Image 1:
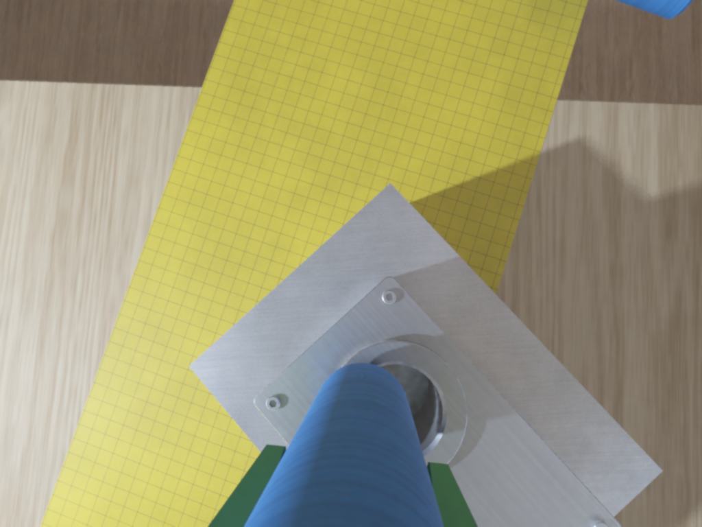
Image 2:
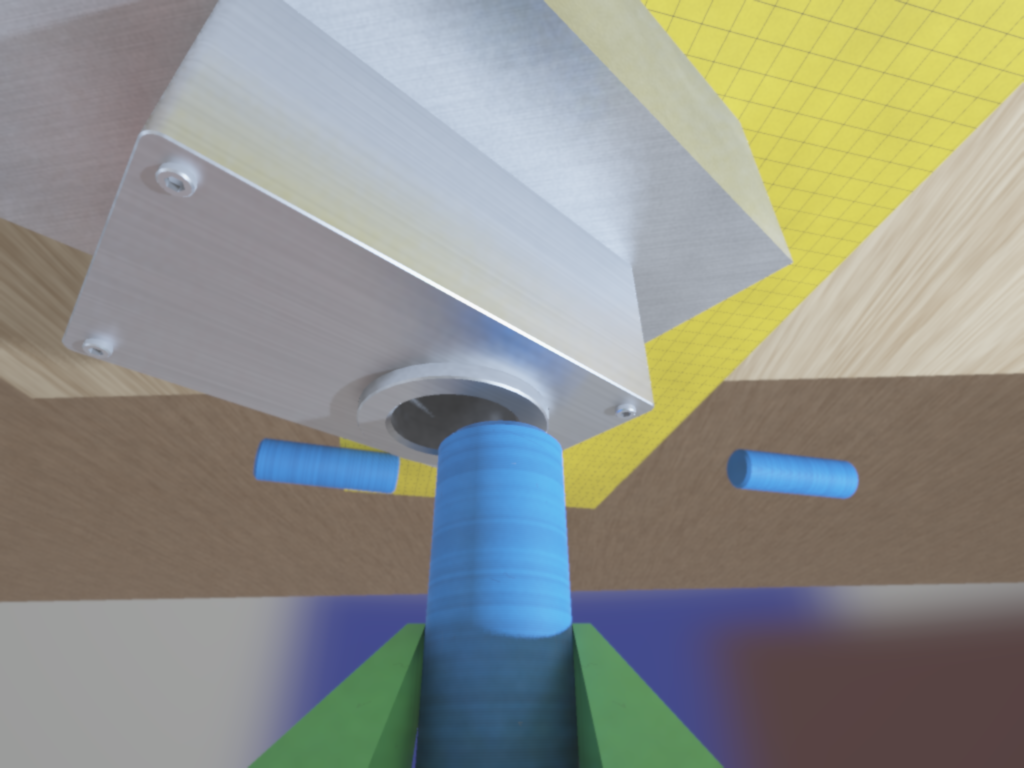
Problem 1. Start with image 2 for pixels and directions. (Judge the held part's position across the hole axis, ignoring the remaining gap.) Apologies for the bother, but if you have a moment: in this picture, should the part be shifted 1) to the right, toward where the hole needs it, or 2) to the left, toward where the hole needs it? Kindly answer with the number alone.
2
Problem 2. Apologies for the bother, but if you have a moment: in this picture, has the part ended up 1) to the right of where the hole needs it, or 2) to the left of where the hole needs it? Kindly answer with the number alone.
1
